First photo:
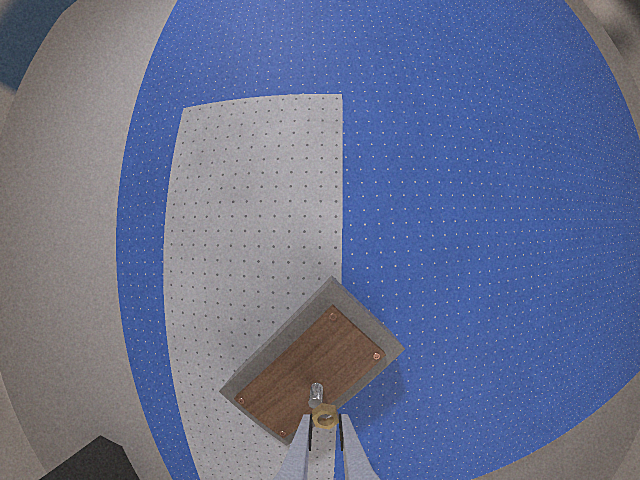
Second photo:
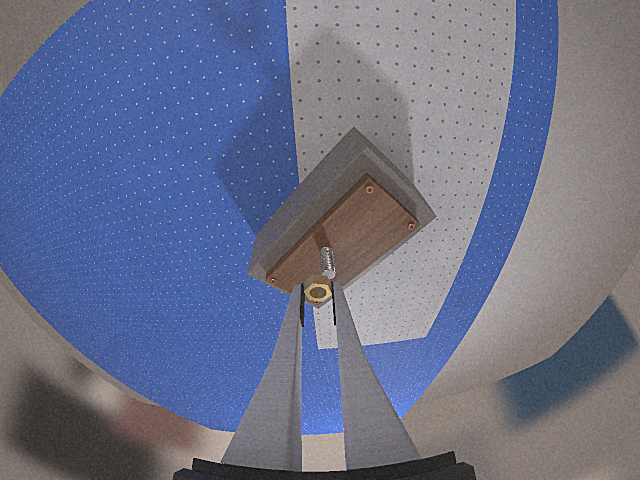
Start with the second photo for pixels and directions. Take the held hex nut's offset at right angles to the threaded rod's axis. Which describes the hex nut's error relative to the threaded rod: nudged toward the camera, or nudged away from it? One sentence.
It's nudged toward the camera.
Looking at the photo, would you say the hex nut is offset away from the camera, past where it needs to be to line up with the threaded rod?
No
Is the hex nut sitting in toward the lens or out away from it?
in
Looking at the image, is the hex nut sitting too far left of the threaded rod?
Yes
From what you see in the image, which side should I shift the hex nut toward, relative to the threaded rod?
The right
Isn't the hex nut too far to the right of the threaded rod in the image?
No
